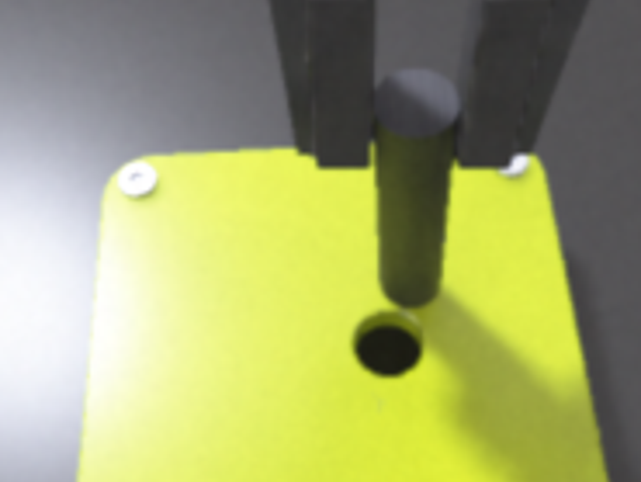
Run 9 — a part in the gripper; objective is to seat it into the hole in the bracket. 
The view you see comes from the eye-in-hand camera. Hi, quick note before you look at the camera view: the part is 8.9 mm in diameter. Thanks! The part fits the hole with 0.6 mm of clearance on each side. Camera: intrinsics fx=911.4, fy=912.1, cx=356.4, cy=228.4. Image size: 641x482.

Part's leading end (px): (410, 280)
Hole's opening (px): (389, 343)
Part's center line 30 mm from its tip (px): (413, 156)
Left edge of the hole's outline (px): (353, 339)
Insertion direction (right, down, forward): [0.00, 0.51, 0.86]
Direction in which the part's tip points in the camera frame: [0.04, 0.51, 0.86]
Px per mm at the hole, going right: 7.2
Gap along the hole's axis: 4 mm
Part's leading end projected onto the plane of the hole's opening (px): (408, 293)
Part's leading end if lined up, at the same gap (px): (390, 331)
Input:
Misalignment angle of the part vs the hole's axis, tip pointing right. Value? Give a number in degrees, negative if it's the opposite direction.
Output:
2
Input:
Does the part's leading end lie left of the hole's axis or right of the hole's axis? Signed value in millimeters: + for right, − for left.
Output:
2
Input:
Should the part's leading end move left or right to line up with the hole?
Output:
Left
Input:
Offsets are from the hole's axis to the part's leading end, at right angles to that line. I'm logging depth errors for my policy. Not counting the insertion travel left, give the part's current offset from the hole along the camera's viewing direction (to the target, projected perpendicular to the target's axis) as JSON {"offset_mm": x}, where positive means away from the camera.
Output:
{"offset_mm": 8}
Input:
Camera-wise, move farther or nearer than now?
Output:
Nearer
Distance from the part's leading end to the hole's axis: 8 mm
